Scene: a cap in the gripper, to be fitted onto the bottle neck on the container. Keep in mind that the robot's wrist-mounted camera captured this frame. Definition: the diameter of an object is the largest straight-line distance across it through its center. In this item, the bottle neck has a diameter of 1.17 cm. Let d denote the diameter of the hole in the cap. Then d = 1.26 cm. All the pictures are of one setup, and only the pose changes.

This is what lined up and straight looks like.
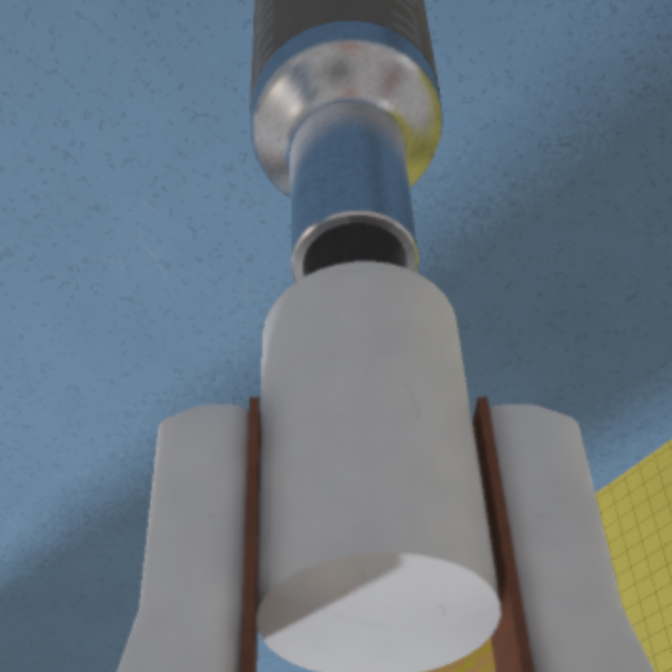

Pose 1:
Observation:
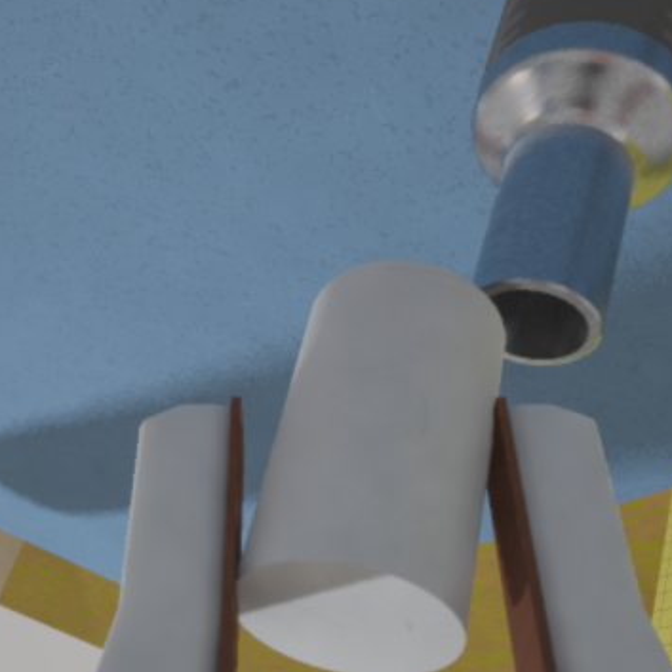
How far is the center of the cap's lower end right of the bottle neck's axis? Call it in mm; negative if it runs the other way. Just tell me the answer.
-10.0
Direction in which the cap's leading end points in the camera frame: [0.22, -0.81, 0.54]

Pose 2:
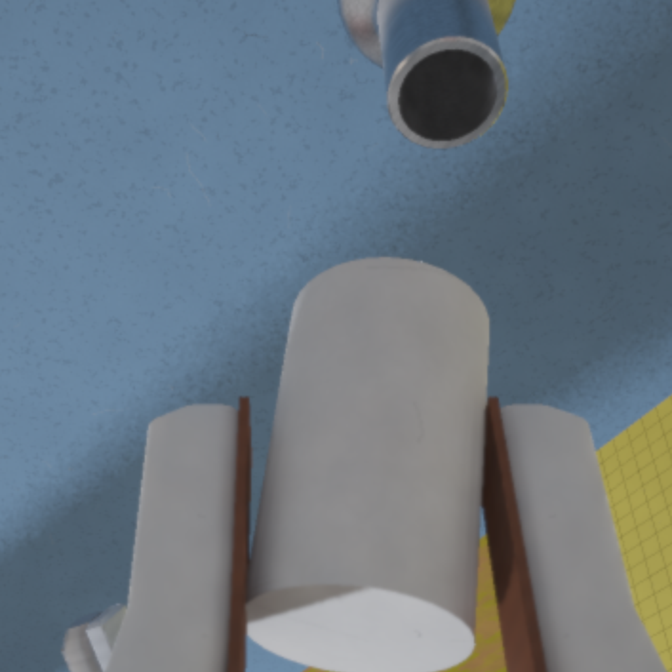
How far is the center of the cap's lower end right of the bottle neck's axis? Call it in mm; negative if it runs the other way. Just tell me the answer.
-7.8
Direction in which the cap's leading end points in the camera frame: [0.14, -0.87, 0.48]

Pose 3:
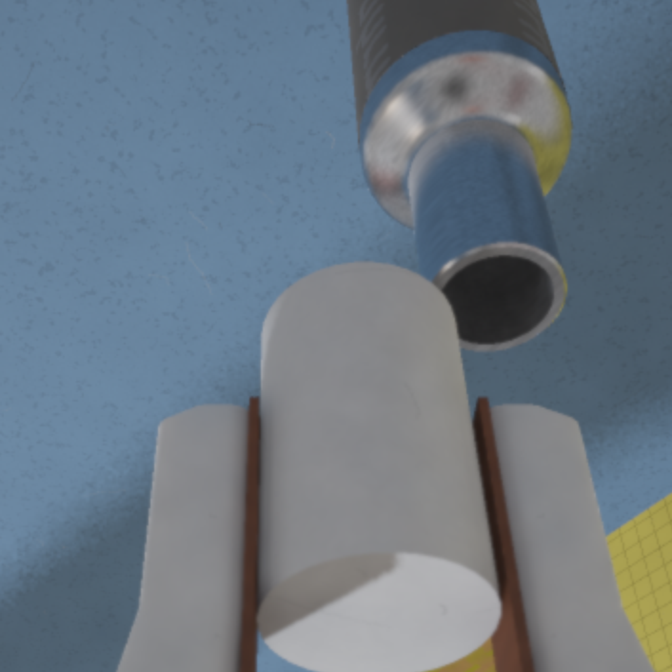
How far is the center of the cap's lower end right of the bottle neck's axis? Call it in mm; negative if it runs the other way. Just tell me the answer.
-11.7
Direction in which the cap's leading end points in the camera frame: [0.00, -0.79, 0.61]

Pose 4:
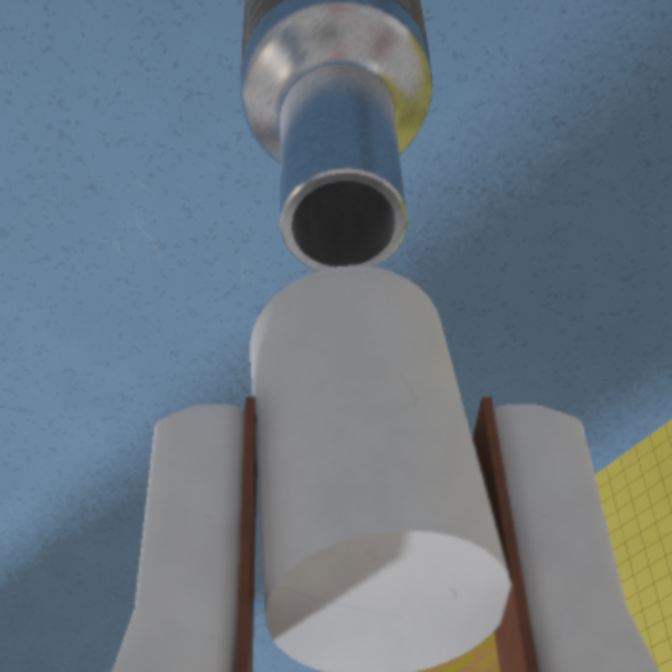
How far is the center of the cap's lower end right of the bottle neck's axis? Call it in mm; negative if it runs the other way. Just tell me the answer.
-0.4
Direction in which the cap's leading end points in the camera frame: [-0.06, -0.74, 0.67]

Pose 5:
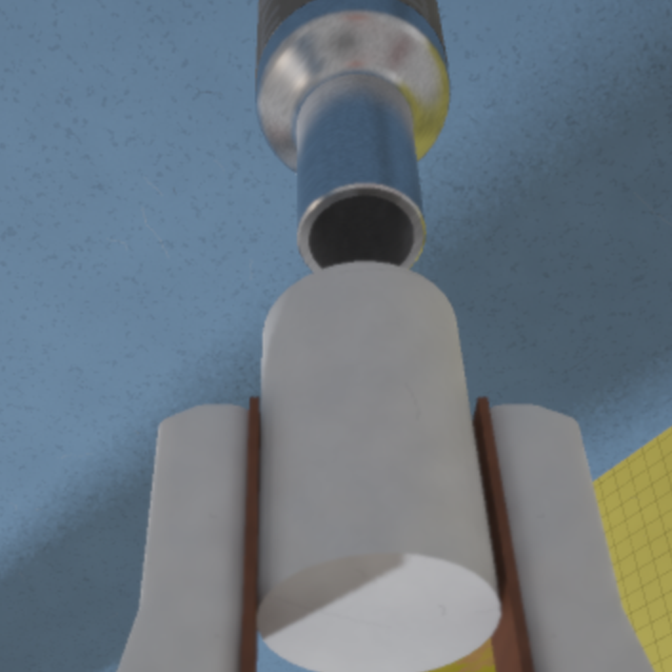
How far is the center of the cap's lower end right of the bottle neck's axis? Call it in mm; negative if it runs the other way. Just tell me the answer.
-0.7
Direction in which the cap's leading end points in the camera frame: [0.00, -0.80, 0.61]

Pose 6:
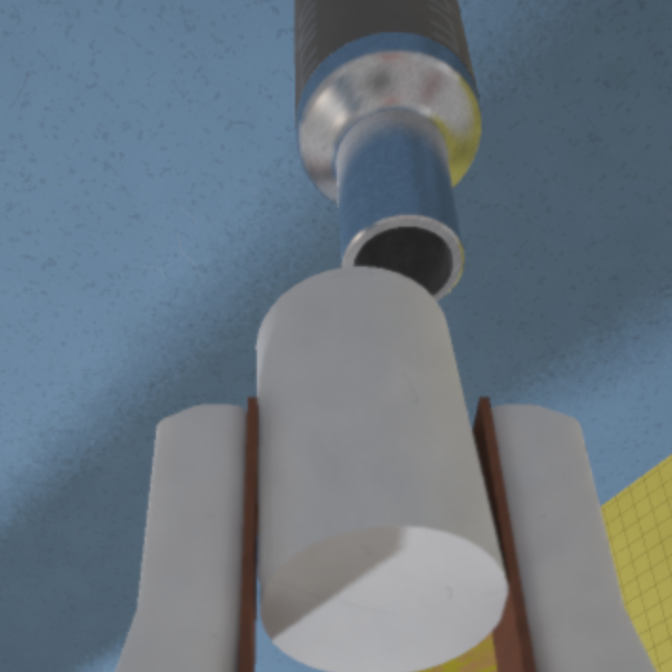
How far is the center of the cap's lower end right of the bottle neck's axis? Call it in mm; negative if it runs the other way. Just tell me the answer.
-5.2
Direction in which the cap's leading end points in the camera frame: [-0.03, -0.73, 0.68]

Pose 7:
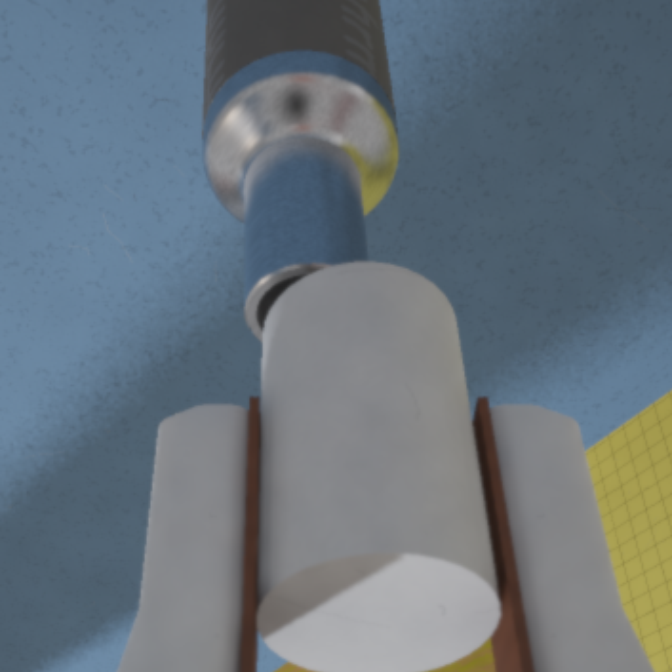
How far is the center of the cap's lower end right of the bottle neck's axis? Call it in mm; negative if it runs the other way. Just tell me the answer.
4.2
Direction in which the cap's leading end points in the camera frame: [0.00, -0.80, 0.61]
